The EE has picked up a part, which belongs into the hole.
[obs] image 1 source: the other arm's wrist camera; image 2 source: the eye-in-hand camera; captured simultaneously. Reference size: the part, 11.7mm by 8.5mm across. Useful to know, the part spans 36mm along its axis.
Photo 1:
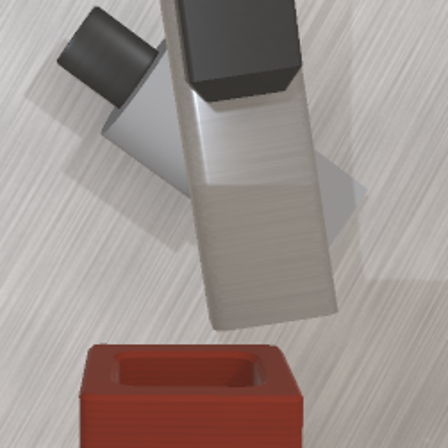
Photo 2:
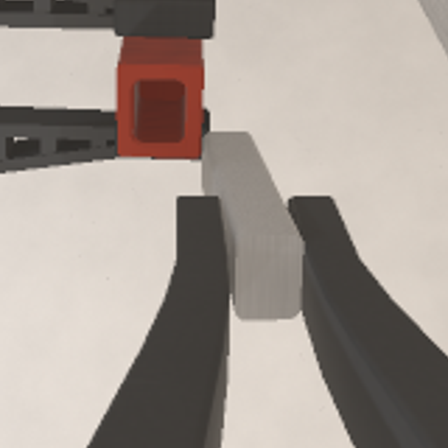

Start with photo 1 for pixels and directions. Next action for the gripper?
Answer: Swing the part's back end 9° right and 4° closer to the camera, pivoting on its tip. Move the part 7.5 mm left and 12.4 mm closer to the camera. Then slide it straight in.
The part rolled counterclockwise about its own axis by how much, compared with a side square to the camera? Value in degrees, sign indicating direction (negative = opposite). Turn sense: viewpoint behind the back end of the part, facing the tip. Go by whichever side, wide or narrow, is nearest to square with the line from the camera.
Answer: +6
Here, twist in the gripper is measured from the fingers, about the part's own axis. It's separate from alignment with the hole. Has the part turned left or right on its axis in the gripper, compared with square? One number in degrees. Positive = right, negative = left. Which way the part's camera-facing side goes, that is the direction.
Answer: 0
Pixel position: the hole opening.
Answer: (187, 367)
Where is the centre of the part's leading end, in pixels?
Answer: (271, 315)
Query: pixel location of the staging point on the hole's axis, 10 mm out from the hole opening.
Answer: (188, 252)
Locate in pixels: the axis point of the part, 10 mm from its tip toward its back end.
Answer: (256, 212)
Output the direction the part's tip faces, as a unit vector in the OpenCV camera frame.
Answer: [0.16, 0.99, 0.06]
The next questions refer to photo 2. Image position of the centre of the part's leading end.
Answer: (227, 163)
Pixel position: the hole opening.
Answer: (159, 113)
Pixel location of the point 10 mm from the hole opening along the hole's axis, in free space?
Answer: (157, 143)
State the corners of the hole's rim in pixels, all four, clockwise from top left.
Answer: (133, 80), (186, 81), (184, 145), (133, 143)
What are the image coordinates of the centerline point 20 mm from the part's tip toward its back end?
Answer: (246, 217)
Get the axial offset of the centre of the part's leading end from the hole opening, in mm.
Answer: 1.5
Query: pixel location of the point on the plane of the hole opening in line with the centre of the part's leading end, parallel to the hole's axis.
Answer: (226, 159)
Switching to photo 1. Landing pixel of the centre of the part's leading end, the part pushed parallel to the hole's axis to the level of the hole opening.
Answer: (271, 330)
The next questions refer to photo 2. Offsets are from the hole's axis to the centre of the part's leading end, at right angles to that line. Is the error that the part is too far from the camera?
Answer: Yes
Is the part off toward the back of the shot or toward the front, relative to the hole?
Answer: Toward the back
